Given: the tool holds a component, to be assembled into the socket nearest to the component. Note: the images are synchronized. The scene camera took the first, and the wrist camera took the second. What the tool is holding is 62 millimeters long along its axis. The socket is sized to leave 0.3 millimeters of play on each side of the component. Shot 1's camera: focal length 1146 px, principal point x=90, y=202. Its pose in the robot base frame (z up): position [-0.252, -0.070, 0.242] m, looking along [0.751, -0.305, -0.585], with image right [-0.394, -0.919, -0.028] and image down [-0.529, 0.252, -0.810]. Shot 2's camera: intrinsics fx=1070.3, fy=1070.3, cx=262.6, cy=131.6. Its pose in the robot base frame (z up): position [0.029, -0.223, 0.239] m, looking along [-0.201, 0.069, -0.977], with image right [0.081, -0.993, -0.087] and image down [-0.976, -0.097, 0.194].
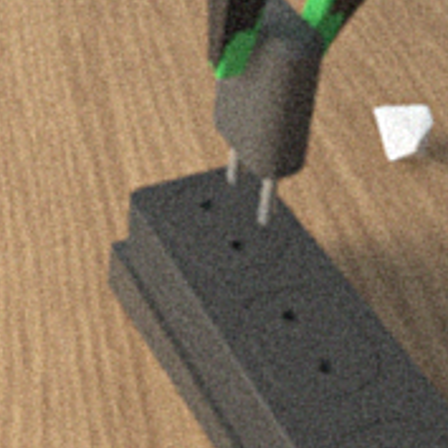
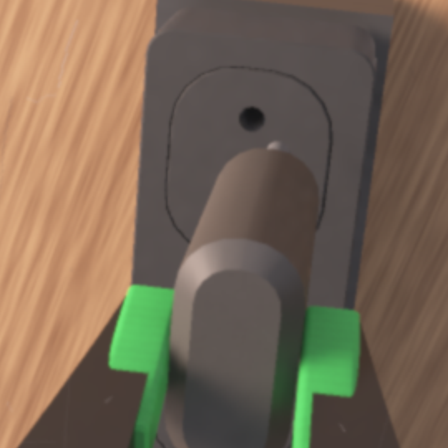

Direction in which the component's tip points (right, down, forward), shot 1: [-0.01, 0.75, 0.66]
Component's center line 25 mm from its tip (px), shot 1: x=259, y=131
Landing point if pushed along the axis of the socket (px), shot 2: x=277, y=183
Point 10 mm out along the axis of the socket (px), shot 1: x=226, y=198
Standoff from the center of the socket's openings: 9.6 mm
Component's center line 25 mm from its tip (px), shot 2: x=259, y=255
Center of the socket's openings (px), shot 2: x=247, y=166
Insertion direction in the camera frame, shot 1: [-0.01, 0.75, 0.66]
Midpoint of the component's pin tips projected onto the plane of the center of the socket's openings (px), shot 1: x=246, y=225
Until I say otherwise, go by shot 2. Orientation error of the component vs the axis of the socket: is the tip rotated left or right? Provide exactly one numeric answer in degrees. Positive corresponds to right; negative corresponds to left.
0
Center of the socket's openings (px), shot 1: x=223, y=224
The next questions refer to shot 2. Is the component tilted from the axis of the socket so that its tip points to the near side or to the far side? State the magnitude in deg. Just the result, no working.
0°
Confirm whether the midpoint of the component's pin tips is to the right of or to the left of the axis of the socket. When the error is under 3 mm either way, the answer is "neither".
Right
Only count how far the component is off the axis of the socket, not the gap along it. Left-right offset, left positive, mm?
-6.5 mm
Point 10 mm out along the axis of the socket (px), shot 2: x=241, y=184
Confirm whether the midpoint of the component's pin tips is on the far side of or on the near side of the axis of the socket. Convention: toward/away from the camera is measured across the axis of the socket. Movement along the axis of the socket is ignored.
Far side
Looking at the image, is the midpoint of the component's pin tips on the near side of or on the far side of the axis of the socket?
Far side
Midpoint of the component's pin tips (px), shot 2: x=273, y=201
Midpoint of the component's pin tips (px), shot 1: x=250, y=200
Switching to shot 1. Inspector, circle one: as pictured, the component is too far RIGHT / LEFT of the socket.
Right
